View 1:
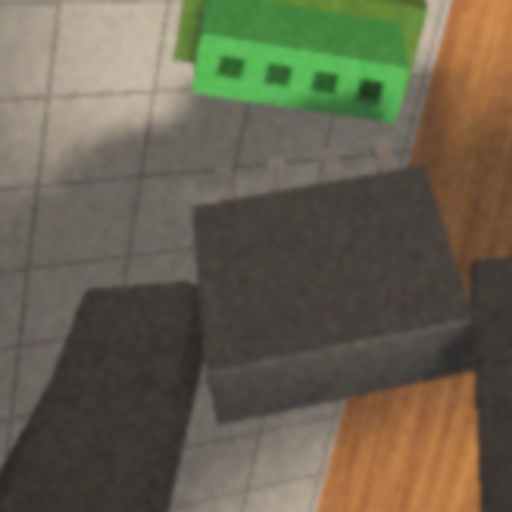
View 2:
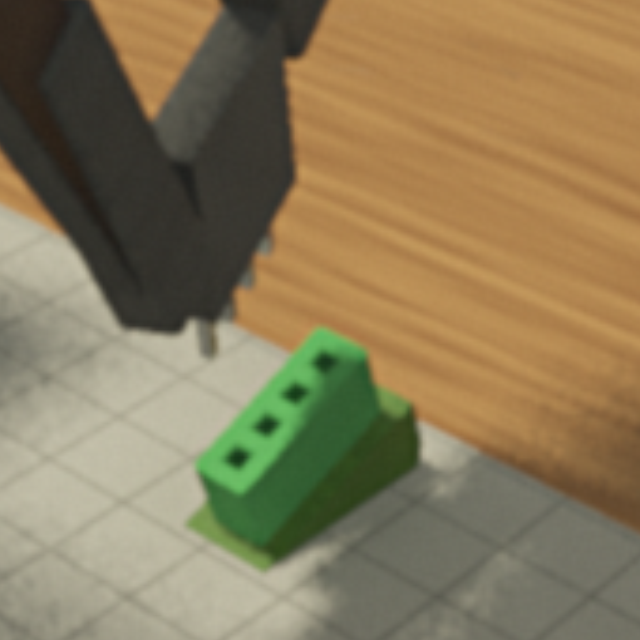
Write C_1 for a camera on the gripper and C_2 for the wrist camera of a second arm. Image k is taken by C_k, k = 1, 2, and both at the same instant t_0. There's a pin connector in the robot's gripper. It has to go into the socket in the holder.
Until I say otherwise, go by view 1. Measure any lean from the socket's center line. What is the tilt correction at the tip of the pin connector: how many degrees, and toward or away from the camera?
3.5° away from the camera
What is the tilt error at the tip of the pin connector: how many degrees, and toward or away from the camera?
3.5° toward the camera
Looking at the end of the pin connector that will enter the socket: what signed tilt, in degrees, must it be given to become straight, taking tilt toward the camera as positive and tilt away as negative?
-3.5°
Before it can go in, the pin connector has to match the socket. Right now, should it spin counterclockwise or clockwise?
clockwise
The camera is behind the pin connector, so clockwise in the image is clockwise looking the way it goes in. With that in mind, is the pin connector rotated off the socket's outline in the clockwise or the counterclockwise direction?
It's rotated off in the counterclockwise direction.
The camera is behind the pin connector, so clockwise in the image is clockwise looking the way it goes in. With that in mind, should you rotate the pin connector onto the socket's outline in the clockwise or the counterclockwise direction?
Rotate it in the clockwise direction.
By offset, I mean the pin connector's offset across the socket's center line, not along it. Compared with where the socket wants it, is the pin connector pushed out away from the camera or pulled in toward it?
Pulled in
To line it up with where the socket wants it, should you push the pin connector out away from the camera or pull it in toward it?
Push out
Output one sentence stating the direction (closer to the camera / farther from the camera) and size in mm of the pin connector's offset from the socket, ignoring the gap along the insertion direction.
The pin connector is 1.3 mm closer to the camera.
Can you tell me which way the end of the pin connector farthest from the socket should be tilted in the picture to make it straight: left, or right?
Left
